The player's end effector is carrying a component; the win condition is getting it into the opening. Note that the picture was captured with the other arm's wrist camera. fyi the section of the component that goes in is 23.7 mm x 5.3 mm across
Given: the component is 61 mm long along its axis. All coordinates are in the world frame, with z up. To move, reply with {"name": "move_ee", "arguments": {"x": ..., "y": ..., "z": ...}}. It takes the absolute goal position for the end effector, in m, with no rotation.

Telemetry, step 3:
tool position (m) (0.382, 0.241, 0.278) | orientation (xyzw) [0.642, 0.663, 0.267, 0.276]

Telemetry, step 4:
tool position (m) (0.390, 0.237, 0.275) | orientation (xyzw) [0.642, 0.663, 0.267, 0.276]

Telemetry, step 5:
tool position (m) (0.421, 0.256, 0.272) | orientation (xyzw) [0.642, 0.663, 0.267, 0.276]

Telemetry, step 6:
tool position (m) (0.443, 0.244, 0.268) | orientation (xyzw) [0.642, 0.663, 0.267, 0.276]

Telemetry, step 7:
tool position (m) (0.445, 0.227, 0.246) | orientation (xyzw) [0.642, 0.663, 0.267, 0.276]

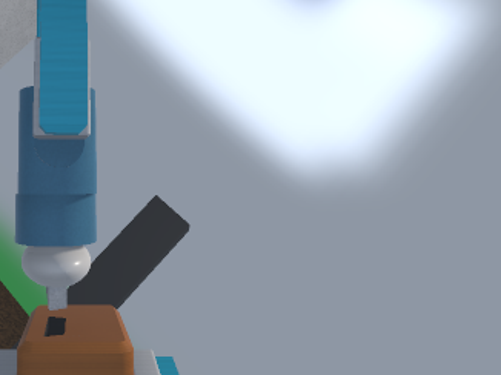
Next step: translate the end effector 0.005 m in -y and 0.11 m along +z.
{"name": "move_ee", "arguments": {"x": 0.445, "y": 0.222, "z": 0.356}}
